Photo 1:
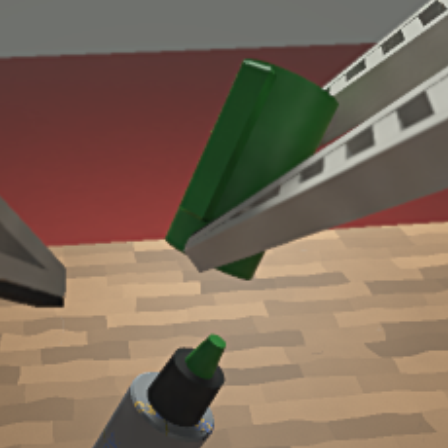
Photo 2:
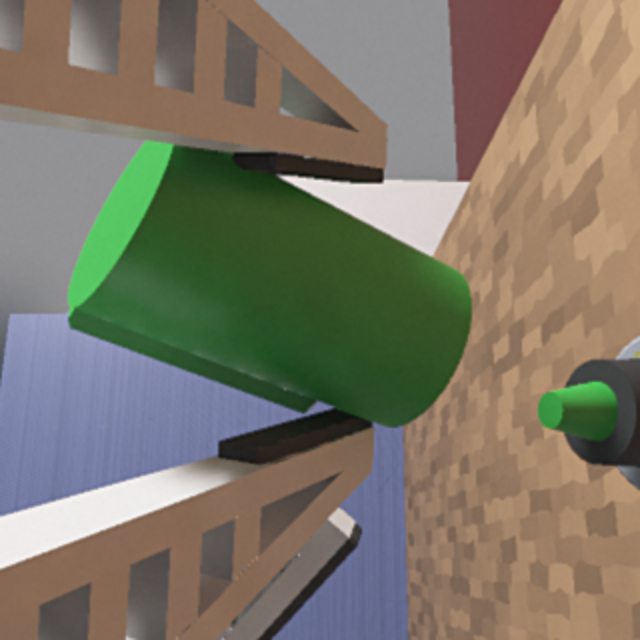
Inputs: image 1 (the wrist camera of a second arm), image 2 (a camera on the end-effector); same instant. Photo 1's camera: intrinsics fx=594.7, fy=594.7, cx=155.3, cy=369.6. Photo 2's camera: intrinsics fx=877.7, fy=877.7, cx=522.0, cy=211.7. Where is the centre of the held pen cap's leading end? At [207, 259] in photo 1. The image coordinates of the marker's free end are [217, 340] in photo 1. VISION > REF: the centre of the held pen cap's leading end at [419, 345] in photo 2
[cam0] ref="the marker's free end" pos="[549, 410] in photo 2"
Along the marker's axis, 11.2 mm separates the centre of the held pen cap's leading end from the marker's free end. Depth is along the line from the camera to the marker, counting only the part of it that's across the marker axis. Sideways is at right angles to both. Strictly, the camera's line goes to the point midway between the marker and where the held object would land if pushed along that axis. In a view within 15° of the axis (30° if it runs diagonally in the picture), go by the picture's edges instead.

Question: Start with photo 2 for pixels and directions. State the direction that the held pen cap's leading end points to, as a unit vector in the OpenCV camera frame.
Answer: [0.73, 0.44, 0.53]
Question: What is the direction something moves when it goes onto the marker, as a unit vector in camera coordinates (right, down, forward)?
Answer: [0.74, 0.16, 0.65]
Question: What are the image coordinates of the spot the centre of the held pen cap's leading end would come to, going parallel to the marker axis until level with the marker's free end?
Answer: [500, 352]
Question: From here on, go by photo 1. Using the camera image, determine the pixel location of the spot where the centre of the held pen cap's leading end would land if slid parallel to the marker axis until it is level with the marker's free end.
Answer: [179, 306]
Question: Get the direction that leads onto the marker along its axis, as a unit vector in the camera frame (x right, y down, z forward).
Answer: [-0.44, 0.70, 0.55]
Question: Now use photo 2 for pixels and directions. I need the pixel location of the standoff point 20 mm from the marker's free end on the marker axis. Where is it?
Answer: [389, 406]
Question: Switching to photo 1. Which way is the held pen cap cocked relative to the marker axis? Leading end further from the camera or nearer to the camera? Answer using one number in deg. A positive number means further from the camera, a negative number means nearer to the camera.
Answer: -16
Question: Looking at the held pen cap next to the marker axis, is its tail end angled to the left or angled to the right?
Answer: Left
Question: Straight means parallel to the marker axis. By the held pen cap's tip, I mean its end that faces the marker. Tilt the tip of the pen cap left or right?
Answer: Left
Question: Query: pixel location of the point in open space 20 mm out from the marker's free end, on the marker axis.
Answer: [275, 255]
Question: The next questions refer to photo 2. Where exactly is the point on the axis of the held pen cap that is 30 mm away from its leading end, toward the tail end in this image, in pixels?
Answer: [148, 223]
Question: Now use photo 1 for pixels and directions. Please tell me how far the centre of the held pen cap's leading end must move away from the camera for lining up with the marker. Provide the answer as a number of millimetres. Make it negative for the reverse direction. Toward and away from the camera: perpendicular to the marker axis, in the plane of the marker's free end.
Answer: -4
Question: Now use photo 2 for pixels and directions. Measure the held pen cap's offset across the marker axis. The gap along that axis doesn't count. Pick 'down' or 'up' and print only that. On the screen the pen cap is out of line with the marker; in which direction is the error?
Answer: up
